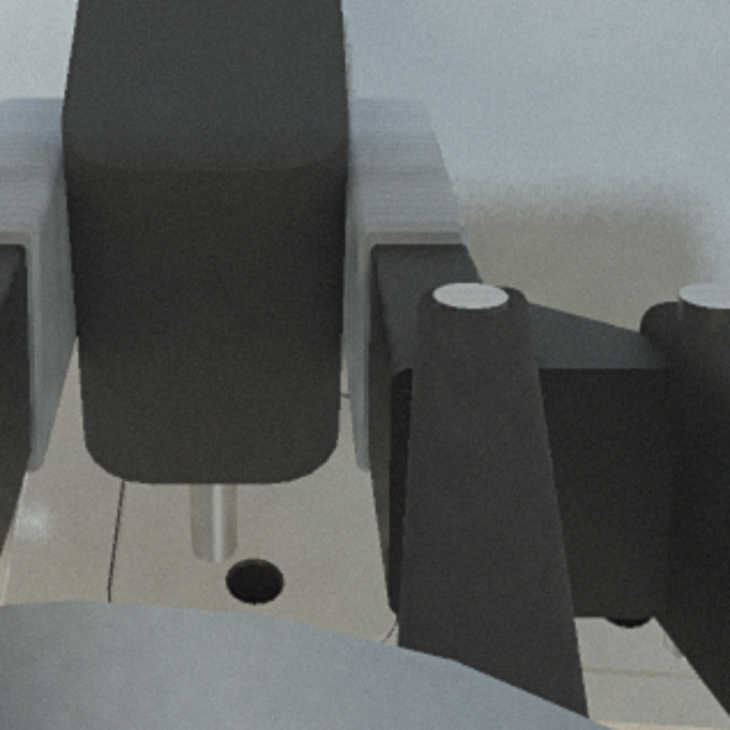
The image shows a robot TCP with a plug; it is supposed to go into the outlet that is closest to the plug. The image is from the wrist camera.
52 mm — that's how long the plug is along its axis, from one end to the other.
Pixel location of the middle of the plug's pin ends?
(216, 472)
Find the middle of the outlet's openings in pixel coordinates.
(258, 509)
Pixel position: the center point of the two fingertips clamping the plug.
(212, 199)
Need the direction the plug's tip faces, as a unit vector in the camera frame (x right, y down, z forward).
[0.00, 0.83, 0.56]
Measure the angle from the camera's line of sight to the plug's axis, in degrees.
43 deg
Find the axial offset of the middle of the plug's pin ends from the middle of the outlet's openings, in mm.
10 mm
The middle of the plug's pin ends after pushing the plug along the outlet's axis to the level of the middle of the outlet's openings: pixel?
(212, 544)
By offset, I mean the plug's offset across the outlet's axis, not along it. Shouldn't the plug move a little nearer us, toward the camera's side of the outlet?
No
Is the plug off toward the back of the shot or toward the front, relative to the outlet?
Toward the front
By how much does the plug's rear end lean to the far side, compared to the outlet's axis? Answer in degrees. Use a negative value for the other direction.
-1
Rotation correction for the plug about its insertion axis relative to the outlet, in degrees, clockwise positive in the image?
+2
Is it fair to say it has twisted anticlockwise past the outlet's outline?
Yes
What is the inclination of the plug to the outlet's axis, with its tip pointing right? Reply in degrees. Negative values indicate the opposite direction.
3
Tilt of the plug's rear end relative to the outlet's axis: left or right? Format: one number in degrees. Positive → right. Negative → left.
-3
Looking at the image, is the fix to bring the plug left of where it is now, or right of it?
The fix is to bring it right.
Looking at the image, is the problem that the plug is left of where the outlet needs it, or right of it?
It's left of it.
